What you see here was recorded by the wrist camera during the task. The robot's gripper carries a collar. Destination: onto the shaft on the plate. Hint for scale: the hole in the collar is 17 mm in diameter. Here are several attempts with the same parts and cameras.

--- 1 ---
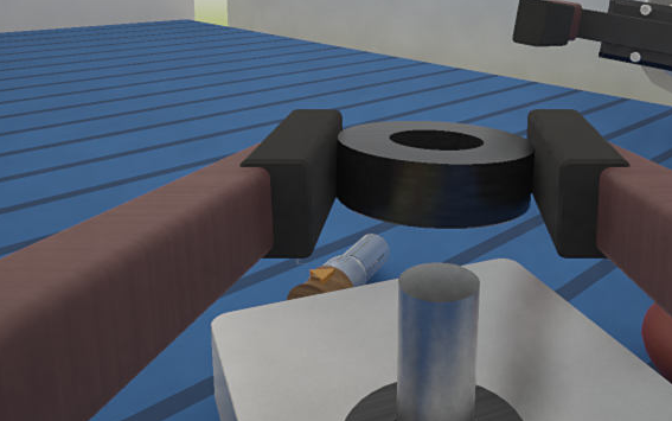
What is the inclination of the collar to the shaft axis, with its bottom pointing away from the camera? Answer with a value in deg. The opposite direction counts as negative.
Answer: -4

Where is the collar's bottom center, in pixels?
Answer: (433, 196)

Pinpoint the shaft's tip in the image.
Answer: (439, 281)

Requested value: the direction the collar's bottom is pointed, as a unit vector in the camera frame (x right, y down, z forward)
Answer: [-0.06, 0.98, 0.16]

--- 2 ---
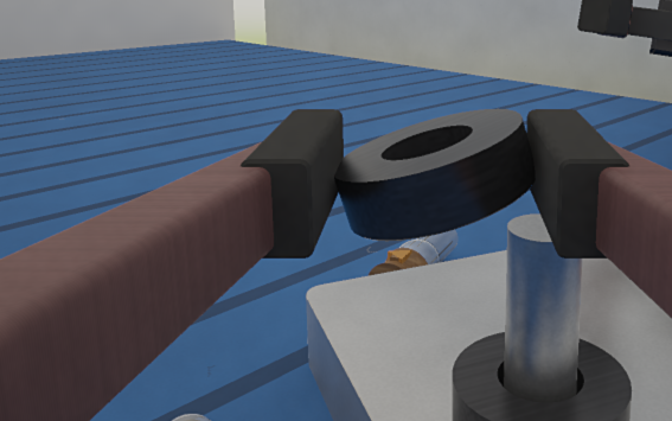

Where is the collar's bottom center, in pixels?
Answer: (442, 196)

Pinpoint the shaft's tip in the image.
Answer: (545, 227)

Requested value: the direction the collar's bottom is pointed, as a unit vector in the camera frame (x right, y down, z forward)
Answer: [0.28, 0.94, 0.20]

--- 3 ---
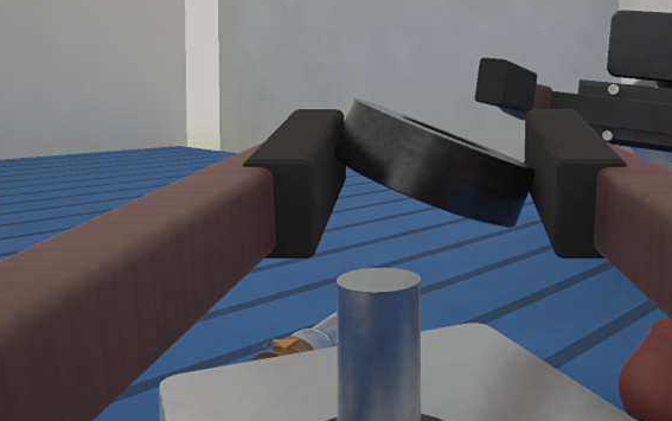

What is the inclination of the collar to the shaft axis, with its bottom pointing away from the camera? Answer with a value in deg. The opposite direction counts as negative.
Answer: -1

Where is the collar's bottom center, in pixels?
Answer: (423, 188)

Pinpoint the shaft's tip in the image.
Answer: (378, 279)

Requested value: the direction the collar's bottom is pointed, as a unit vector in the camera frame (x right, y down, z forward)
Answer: [-0.37, 0.93, 0.01]

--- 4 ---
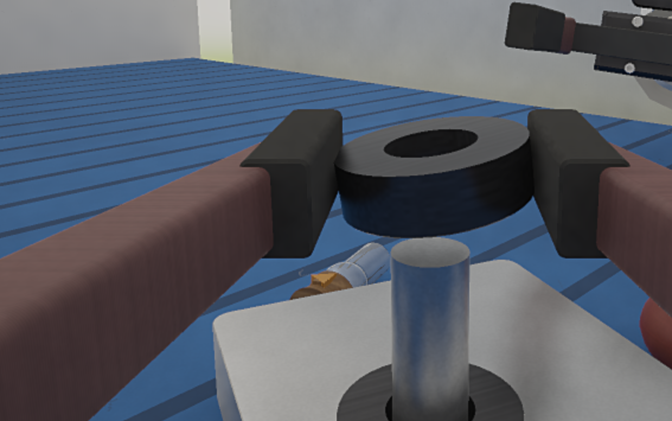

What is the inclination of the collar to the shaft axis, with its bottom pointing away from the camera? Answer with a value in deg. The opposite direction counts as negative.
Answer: 3

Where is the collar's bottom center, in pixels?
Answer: (438, 198)

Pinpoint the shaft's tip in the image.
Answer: (430, 251)

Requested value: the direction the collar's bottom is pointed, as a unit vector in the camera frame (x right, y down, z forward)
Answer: [0.13, 0.97, 0.22]

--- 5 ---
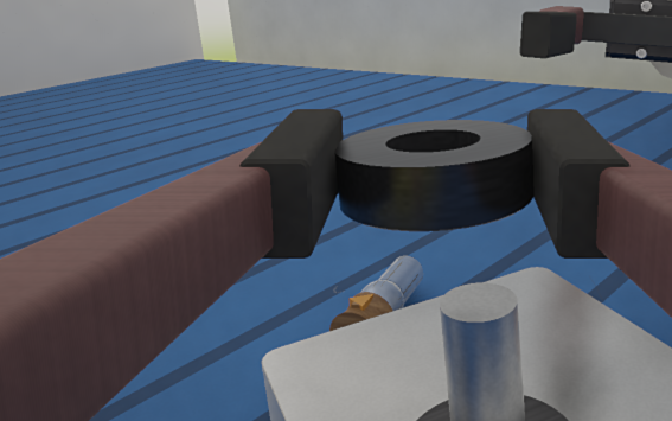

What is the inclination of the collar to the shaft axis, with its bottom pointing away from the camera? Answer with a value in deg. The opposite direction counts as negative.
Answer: -2

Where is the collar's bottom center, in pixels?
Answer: (436, 197)

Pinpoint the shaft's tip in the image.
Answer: (478, 301)

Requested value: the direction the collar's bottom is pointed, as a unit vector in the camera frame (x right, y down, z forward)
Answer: [0.06, 0.98, 0.18]

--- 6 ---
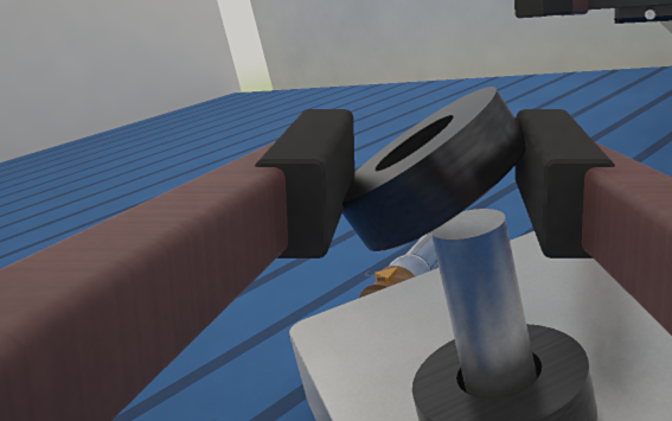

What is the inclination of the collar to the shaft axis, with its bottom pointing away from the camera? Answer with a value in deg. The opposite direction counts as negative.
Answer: -2

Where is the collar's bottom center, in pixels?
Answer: (447, 190)

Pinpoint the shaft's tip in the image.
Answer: (467, 223)

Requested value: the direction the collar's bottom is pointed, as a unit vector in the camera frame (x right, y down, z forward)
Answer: [0.56, 0.82, 0.13]

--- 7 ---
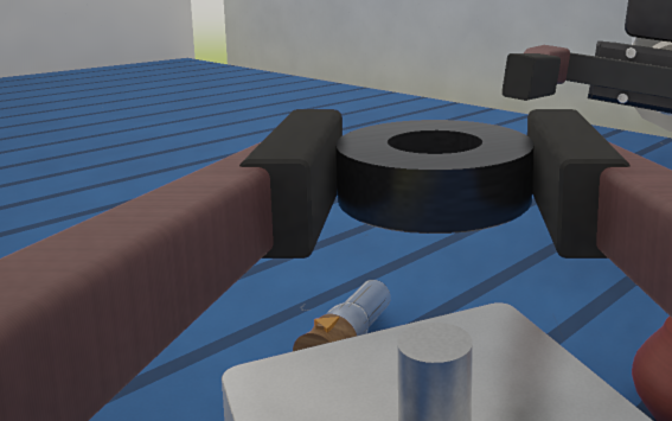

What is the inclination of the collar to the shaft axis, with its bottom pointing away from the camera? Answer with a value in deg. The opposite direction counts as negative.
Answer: 0

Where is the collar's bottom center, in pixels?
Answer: (434, 197)

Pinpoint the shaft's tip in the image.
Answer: (434, 341)

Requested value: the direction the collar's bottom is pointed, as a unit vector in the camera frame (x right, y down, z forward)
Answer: [0.00, 0.98, 0.20]
